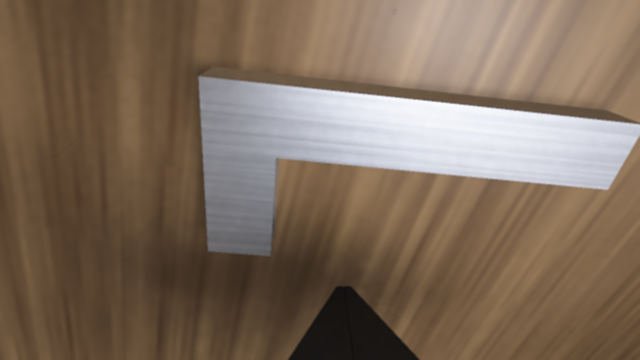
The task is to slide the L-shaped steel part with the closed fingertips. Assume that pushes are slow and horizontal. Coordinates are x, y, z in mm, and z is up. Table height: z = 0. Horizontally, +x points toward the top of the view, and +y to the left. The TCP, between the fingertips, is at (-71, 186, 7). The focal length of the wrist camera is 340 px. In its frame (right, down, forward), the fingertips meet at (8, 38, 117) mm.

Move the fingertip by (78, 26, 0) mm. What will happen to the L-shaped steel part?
It slides, and turns clockwise by about 25° (seen from above).

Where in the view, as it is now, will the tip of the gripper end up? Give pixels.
(245, 46)

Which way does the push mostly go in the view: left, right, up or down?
up

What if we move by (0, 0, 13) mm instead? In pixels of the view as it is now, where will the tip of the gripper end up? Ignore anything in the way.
(346, 320)

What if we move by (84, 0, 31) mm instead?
(377, 33)
